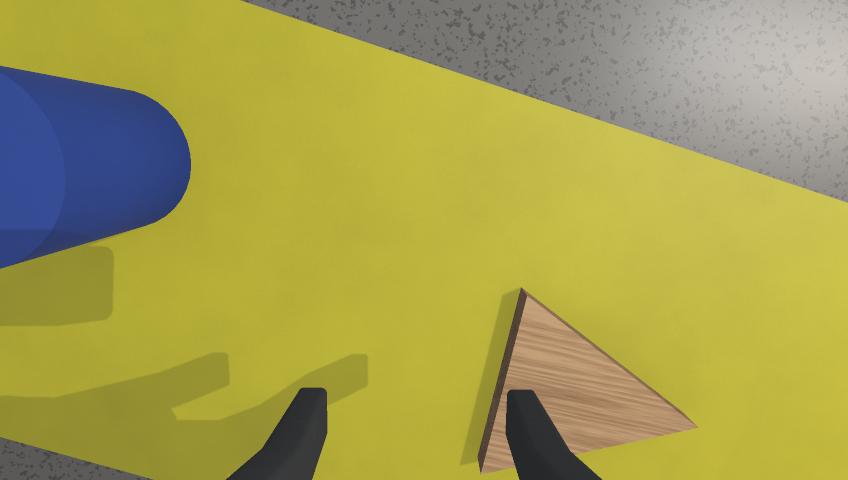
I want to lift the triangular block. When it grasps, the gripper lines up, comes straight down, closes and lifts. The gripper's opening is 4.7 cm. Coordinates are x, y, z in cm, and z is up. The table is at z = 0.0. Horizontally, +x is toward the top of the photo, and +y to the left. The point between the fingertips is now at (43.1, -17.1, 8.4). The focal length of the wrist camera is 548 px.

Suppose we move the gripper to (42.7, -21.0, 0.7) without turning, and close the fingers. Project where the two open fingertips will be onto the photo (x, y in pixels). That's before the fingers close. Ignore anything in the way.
(454, 329) and (571, 330)

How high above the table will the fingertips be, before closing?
0.7 cm

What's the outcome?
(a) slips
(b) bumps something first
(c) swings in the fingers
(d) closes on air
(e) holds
b

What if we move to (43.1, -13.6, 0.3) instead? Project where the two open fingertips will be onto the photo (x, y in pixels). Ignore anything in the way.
(273, 317) and (388, 318)

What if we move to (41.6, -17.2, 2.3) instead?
(356, 369) and (481, 371)
